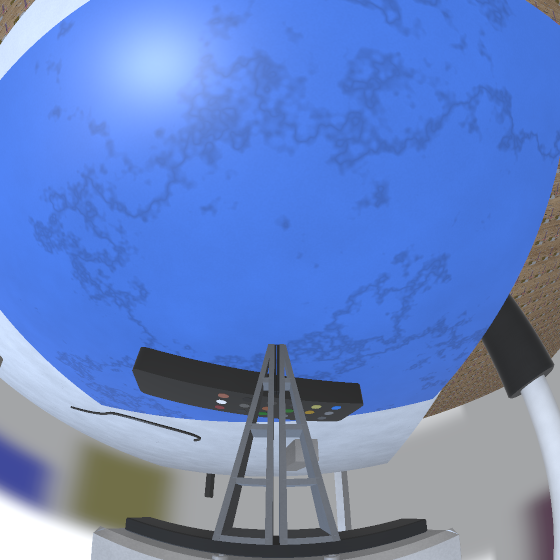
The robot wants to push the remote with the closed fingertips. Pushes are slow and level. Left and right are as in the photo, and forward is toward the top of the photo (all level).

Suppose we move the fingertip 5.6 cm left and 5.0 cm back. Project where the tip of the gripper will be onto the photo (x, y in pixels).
(196, 383)

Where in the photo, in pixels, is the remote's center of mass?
(250, 395)

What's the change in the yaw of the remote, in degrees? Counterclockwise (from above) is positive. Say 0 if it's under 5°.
18

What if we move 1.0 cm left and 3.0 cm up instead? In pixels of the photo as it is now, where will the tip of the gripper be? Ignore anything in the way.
(254, 400)
